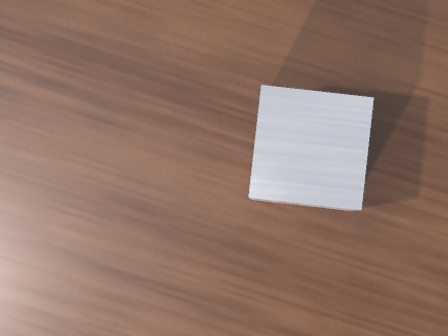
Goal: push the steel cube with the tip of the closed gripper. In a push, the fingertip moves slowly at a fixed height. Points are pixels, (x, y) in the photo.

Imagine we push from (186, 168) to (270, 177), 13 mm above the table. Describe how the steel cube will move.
It slides, and turns counterclockwise by about 15° (seen from above).
